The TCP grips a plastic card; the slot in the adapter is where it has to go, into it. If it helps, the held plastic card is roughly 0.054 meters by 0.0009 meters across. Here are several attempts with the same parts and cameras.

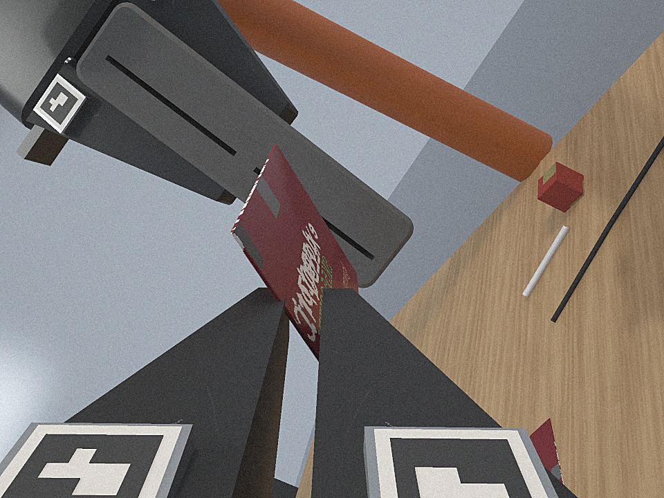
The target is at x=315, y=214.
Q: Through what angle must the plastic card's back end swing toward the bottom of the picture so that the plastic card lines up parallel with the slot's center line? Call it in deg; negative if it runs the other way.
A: -12
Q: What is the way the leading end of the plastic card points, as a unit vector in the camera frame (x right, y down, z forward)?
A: [0.00, -0.36, 0.93]
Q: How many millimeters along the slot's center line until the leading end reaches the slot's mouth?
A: Unclear when looking along the axis: probably 1 to 23 mm. A look from the side would help.

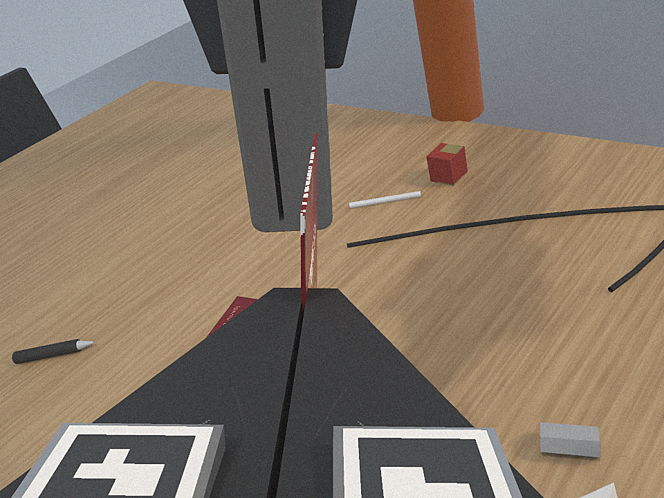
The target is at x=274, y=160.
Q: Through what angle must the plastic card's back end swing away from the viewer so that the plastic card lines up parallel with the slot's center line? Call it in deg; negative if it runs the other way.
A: 15
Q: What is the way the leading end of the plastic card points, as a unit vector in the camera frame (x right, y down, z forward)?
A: [0.00, -0.36, 0.93]
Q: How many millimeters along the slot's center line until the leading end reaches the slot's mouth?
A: 25 mm

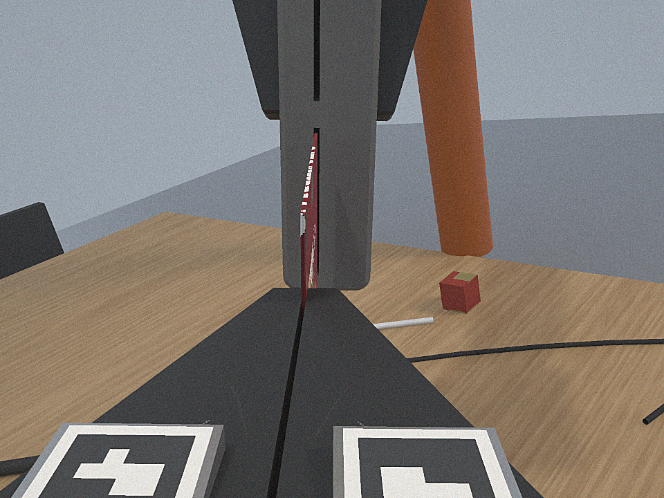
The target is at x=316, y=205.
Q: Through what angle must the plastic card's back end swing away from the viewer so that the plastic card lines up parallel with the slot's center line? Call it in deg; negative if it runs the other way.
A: 0
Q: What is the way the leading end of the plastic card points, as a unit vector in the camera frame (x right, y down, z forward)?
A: [0.00, -0.36, 0.93]
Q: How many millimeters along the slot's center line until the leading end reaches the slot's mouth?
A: 7 mm

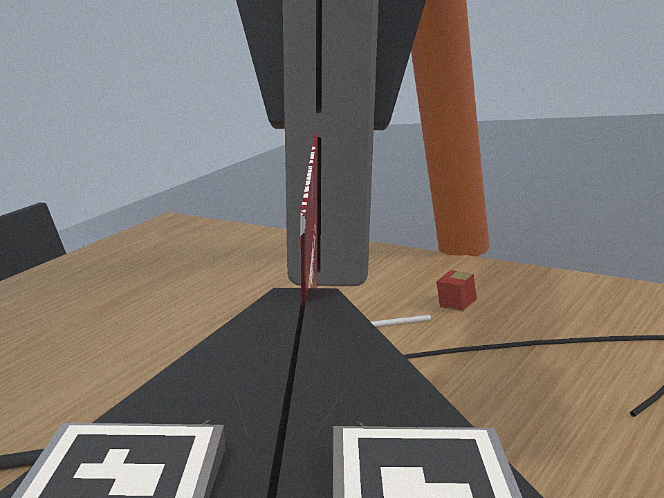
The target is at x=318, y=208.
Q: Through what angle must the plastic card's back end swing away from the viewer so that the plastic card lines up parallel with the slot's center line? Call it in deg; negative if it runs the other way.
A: 0
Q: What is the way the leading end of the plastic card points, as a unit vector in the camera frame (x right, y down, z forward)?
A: [0.00, -0.36, 0.93]
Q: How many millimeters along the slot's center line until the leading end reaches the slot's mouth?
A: 24 mm

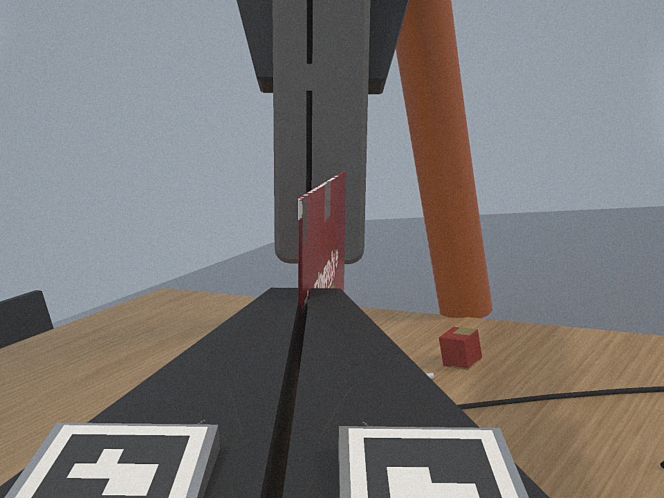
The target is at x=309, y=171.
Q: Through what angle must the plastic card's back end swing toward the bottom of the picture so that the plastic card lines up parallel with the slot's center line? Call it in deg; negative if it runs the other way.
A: 0
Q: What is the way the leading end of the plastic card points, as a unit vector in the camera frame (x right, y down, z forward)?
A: [0.12, -0.19, 0.97]
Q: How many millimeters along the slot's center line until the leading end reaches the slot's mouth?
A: Unclear when looking along the axis: probably 0 to 16 mm. A look from the side would help.

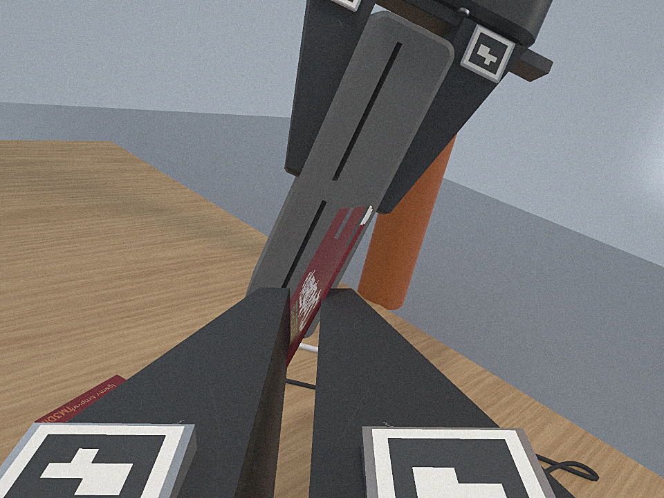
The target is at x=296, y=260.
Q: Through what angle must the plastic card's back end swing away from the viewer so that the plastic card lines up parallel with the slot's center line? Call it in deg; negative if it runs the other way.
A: 18
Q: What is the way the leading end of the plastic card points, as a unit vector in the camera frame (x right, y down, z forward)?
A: [-0.06, -0.06, 1.00]
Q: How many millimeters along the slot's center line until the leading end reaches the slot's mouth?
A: 30 mm

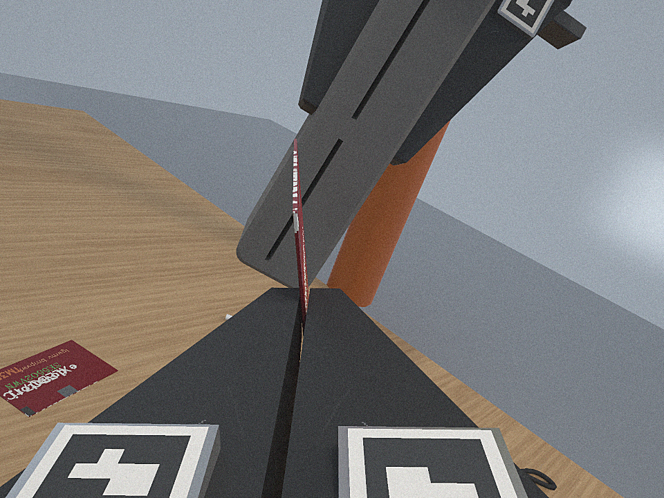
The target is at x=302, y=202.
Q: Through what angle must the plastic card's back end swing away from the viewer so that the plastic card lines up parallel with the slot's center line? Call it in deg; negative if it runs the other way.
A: 1
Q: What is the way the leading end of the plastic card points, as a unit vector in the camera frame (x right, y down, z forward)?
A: [-0.06, -0.34, 0.94]
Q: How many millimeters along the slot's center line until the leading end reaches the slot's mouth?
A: 19 mm

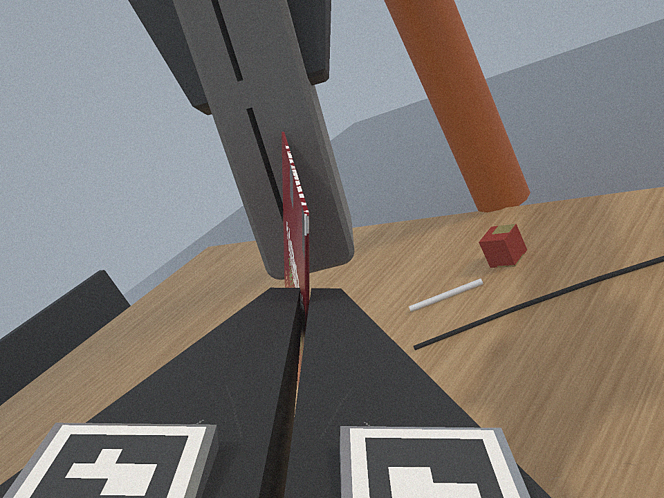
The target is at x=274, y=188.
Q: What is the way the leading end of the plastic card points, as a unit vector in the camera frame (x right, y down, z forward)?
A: [-0.13, -0.37, 0.92]
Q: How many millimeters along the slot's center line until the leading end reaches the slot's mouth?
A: 0 mm
